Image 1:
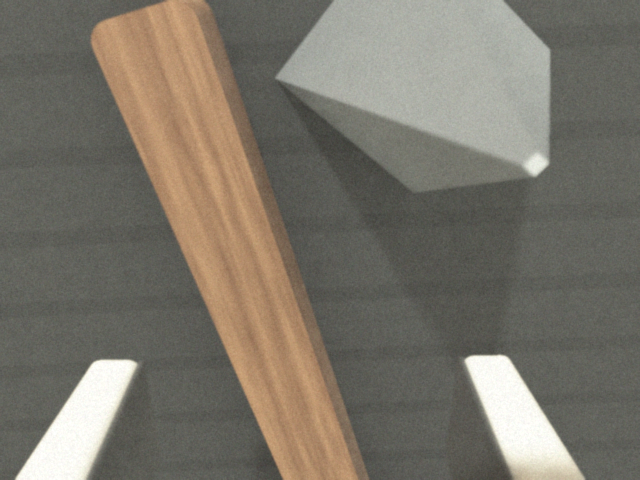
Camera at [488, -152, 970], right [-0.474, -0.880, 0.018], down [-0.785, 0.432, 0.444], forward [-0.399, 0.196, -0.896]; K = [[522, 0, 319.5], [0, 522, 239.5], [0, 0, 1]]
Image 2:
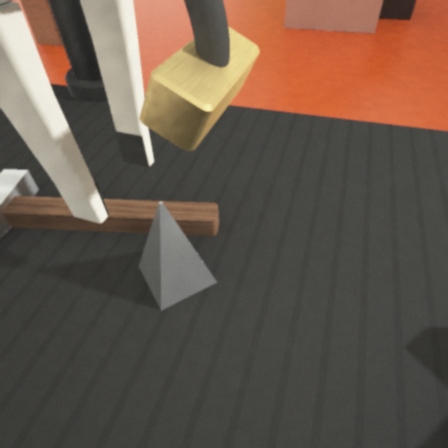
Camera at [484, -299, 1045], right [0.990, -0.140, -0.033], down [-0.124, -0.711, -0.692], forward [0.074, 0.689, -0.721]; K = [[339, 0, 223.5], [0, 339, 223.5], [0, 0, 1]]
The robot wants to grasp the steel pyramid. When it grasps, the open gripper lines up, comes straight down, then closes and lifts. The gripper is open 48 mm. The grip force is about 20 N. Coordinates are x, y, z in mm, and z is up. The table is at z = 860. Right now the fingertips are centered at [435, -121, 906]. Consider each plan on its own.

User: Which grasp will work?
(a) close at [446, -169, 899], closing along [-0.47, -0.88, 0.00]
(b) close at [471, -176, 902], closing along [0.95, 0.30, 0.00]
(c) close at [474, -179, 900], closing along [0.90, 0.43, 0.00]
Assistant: (b)

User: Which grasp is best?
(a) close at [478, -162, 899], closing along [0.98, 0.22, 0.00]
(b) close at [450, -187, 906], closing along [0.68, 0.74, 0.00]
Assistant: (a)

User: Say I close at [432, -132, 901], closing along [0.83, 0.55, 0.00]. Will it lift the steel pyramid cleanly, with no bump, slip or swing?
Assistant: No.

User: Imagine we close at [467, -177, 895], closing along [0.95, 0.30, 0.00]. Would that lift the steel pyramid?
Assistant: Yes.

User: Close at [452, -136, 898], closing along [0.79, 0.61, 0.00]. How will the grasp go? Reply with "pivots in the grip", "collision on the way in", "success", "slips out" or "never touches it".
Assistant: never touches it
